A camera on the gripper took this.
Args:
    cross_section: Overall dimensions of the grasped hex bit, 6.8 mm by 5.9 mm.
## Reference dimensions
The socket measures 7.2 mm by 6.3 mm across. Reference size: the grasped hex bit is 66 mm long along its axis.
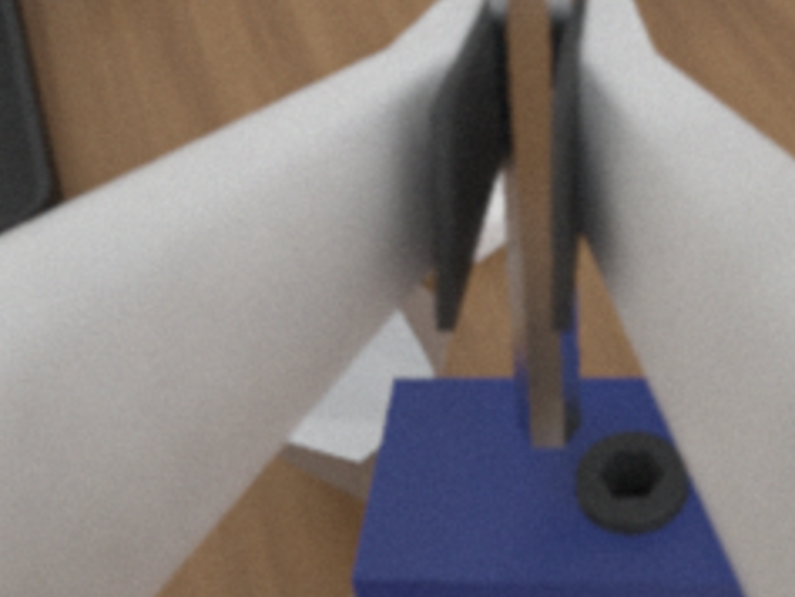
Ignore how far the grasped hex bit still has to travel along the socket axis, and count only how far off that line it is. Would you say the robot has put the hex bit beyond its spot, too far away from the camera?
Yes

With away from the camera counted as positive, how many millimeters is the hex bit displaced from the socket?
1 mm

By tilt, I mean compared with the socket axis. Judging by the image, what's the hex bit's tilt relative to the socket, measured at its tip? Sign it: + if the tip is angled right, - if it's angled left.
-3°

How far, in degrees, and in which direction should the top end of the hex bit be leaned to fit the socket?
3° to the left

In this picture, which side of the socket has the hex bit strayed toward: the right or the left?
It has strayed toward the left.

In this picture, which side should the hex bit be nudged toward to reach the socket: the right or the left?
It should be nudged toward the right.
